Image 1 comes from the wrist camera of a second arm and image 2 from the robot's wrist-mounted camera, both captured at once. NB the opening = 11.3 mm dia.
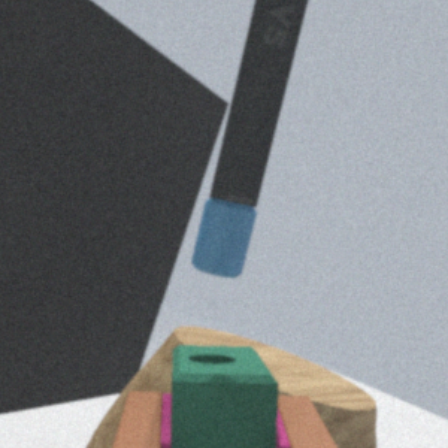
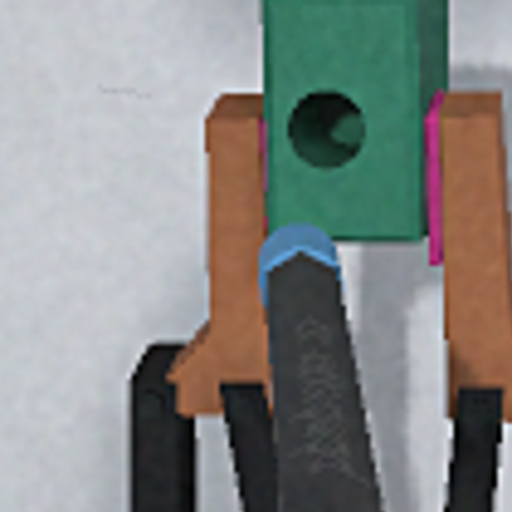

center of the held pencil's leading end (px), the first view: (215, 272)
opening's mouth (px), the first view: (211, 359)
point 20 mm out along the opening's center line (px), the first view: (214, 274)
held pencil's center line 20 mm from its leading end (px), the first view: (238, 176)
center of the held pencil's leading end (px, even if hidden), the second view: (298, 260)
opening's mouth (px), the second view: (326, 129)
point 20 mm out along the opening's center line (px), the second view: (303, 147)
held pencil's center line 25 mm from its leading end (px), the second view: (304, 314)
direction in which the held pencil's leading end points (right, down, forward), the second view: [0.03, -0.32, 0.95]
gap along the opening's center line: 21.5 mm
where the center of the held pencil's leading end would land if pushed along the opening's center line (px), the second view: (322, 233)
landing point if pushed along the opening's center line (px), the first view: (212, 373)
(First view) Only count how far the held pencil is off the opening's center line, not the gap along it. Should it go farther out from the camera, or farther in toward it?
Farther out from the camera, 15.1 mm.
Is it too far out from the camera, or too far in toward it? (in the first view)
Too far in toward the camera, 15.1 mm.
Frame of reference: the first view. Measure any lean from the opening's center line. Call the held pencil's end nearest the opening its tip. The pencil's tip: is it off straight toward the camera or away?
Away, by 4°.
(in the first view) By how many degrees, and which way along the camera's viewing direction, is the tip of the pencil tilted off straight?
4° away from the camera
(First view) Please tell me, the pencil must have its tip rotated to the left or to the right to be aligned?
To the right.
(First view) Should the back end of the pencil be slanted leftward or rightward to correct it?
It should be slanted leftward.
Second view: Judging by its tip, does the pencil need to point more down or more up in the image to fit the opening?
down
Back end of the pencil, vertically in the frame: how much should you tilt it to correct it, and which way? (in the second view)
5°, up
